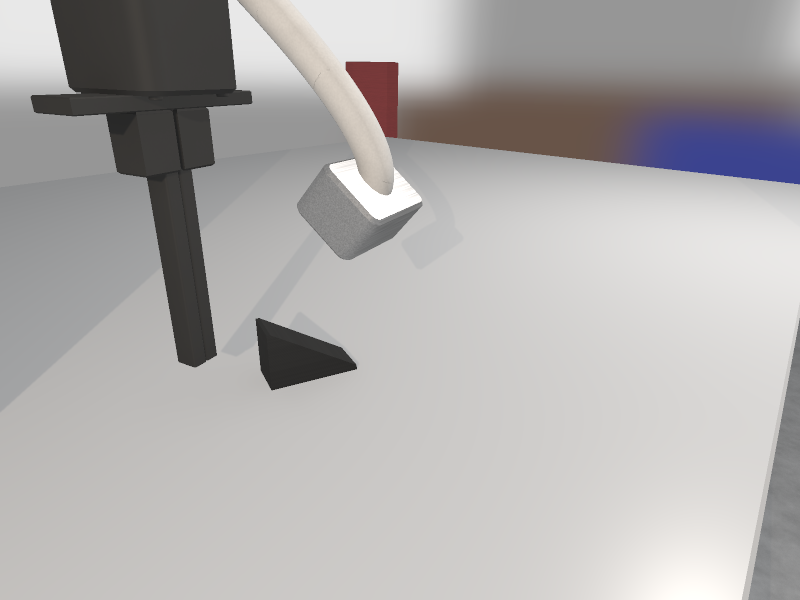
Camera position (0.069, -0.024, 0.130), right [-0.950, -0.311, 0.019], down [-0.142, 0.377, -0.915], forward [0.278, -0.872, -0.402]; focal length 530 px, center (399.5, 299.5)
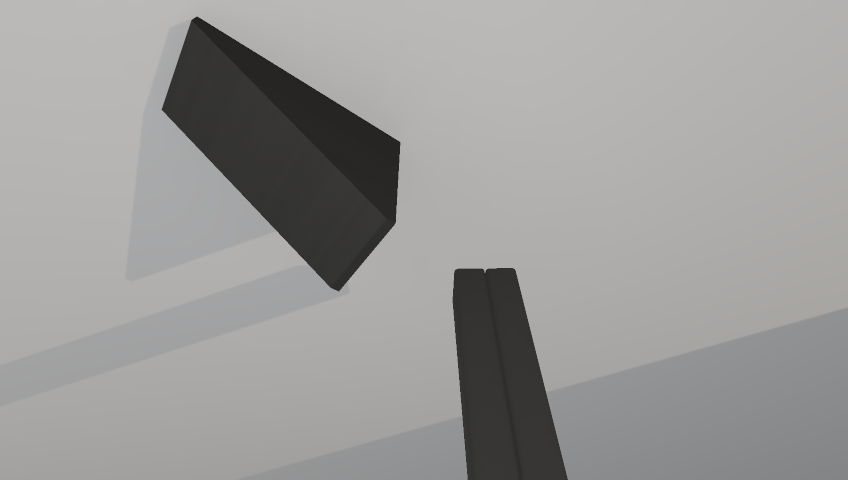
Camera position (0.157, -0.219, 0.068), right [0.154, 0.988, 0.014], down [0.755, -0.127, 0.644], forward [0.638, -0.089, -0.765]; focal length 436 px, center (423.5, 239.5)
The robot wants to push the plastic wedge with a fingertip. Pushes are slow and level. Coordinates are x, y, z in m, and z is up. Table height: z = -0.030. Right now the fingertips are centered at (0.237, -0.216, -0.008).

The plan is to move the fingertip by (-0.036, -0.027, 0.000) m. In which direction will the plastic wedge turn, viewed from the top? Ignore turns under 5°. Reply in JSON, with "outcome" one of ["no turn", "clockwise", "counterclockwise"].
{"outcome": "counterclockwise"}

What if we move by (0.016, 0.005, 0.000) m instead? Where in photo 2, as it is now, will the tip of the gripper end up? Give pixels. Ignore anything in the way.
(504, 324)
